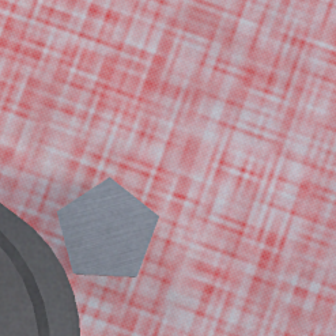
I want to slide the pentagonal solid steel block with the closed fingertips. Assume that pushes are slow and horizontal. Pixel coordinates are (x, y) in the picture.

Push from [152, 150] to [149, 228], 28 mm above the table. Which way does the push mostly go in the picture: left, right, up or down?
down

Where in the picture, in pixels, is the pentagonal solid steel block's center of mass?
[107, 233]

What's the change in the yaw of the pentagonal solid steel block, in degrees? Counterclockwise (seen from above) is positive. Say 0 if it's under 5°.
-19
